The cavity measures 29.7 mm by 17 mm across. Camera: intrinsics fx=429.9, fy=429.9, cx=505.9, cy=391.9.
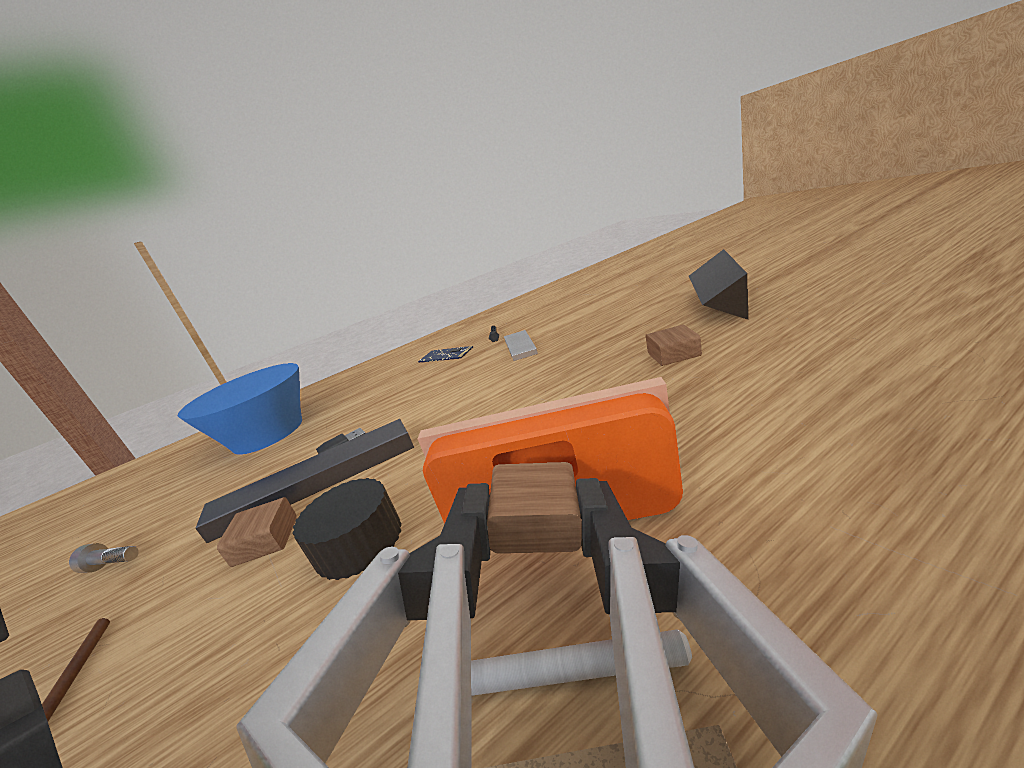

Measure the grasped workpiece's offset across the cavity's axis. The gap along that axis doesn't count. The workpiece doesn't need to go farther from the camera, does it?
No, it doesn't.

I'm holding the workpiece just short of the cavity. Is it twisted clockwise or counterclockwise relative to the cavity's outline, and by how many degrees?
Clockwise, 11.1 degrees.

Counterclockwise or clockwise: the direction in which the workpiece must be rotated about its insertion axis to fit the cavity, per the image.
counterclockwise

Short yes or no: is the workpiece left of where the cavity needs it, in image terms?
Yes
